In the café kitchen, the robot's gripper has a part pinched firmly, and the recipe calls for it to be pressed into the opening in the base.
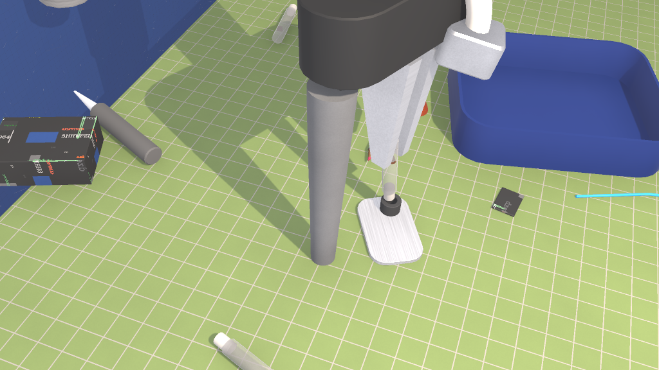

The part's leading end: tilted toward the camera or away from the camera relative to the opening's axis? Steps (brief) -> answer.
Leading end at (389, 196)
30 mm back along its center line: (389, 170)
If it were straight, that would be at (393, 167)
The difference has a component of 3.4 px toward the camera
At about 0.99 px/mm, that's 3.4 / 0.99 = 3.4 mm
Its back end leans asin(3.4 / 30) = 7° that way, so its leading end points away from the camera
Final answer: away
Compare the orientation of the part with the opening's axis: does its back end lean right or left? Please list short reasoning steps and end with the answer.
Leading end at (389, 196)
30 mm back along its center line: (389, 170)
If it were straight, that would be at (393, 167)
The difference has a component of 3.5 px left
At about 1.45 px/mm, that's 3.5 / 1.45 = 2.4 mm
Its back end leans asin(2.4 / 30) = 5° that way, so its leading end points right
Final answer: left
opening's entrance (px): (391, 199)
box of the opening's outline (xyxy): [385, 195, 397, 204]
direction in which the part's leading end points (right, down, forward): [0.05, 0.63, 0.77]
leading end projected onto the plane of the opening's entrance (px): (388, 199)
